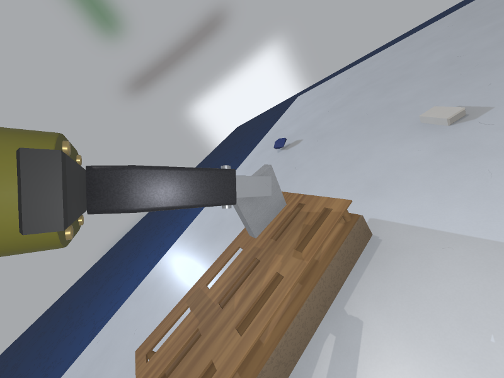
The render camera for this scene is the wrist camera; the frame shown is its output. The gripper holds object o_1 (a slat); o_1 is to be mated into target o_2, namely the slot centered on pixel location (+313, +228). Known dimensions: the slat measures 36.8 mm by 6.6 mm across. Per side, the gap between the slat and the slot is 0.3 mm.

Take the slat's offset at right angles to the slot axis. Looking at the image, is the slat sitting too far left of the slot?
Yes

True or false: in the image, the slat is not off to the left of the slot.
False

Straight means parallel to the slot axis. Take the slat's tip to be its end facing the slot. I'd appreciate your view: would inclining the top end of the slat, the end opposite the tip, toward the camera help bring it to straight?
No

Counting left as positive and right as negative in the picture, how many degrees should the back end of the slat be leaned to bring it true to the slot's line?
11.1°

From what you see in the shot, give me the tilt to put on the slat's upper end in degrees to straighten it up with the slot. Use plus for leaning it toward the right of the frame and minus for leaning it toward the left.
-11.1°

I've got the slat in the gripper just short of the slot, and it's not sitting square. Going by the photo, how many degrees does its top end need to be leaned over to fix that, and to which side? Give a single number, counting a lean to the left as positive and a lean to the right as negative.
11.1°

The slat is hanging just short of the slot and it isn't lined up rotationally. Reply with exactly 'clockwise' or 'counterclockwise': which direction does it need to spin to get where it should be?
clockwise

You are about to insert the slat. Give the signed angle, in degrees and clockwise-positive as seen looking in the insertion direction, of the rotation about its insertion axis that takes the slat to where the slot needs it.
+5.6°

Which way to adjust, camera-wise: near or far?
Near.
